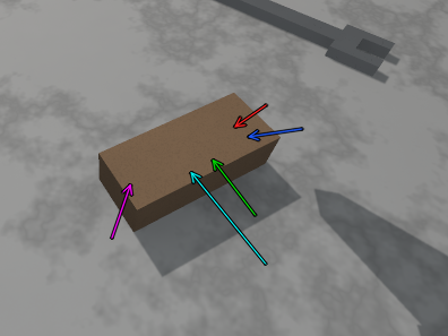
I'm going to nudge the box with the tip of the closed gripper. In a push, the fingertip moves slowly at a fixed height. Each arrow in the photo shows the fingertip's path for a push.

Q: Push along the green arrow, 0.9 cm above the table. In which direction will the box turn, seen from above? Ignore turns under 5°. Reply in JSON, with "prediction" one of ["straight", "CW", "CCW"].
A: {"prediction": "CCW"}
